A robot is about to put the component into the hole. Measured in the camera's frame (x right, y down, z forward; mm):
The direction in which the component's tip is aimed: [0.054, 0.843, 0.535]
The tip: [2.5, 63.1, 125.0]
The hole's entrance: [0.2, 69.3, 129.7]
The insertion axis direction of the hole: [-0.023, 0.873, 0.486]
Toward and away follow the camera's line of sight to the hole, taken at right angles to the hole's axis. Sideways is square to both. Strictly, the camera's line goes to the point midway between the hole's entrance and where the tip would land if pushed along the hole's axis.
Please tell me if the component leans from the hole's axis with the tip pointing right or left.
Right
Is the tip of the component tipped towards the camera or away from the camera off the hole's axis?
Away
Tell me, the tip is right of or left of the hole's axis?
Right
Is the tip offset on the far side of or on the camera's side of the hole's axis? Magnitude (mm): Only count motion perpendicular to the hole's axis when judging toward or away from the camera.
Camera's side, 1.0 mm
